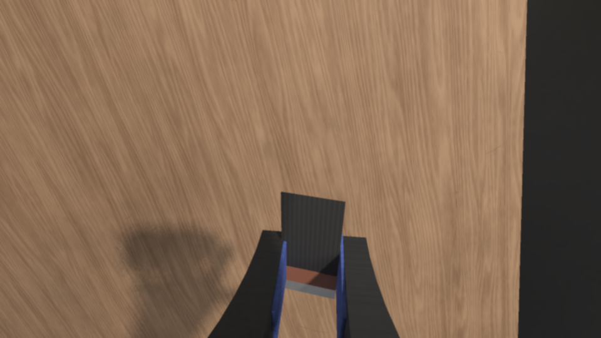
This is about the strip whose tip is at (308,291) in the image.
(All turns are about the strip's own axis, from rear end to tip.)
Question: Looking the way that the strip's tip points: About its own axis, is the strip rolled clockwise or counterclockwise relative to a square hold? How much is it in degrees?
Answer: 9 degrees clockwise
